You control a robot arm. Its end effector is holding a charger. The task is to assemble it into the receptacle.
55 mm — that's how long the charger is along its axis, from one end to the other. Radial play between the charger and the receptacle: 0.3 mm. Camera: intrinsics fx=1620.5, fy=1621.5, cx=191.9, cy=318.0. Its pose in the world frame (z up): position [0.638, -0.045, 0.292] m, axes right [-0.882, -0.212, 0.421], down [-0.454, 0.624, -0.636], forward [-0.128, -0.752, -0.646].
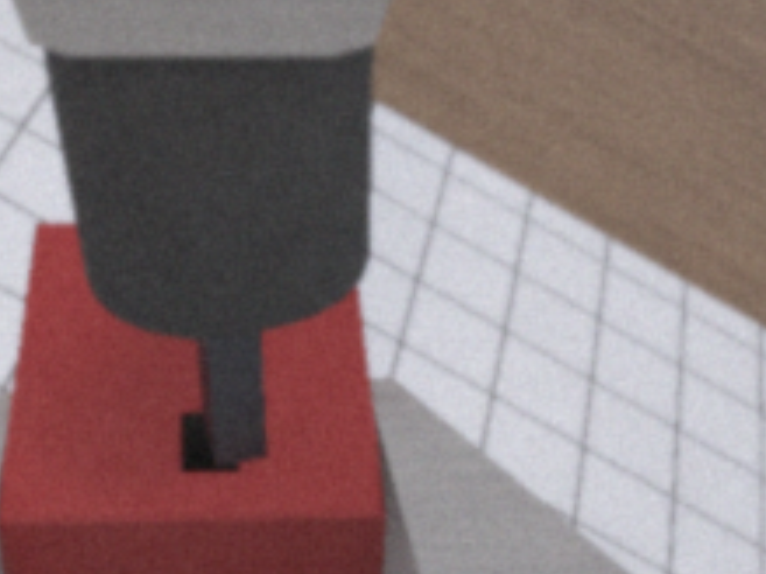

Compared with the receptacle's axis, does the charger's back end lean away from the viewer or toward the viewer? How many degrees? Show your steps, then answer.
If it were straight, the charger would be seen about 50° from end-on
It's seen about 47° from end-on
Its back end leans 50 - 47 = 3° toward the viewer, so its tip points away from the viewer
=> Toward, 3°

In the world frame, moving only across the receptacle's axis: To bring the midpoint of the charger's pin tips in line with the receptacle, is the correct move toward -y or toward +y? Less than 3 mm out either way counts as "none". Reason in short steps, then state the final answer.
Move to the right ≈ 0.0 mm, along [-0.86, -0.23, 0.45]
Move away from the viewer ≈ 1.7 mm, along [0.20, -0.97, -0.10]
y: 0.0 × -0.23 + 1.7 × -0.97 = -1.6 mm
=> none

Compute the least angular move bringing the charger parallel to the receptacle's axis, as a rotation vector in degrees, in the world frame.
[2, -1, -1]

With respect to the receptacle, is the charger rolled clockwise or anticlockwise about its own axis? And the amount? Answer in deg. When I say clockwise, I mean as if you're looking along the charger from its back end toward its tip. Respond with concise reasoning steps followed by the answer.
Across its tip, its midline runs from [185, 348] to [233, 340]
Matched to the receptacle, that would run from [185, 345] to [233, 343]
So it's rolled about 10° anticlockwise
=> Anticlockwise, 10°

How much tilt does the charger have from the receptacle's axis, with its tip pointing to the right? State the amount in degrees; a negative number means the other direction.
2

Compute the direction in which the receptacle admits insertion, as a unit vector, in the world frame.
[-0.46, 0.00, -0.89]

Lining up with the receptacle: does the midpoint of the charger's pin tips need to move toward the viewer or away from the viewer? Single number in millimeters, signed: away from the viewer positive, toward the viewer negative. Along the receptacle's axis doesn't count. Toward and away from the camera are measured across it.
1.7

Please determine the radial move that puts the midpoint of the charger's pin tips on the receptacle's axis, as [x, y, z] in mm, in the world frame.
[0.4, -1.7, -0.2]
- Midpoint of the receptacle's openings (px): [209, 351]
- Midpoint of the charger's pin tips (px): [209, 344]
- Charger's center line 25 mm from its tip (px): [190, 92]
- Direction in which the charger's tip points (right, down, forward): [0.06, 0.74, 0.66]
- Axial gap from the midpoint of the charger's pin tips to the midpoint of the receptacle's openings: 2.3 mm
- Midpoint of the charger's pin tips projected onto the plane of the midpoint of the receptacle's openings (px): [210, 365]
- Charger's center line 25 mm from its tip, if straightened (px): [200, 83]
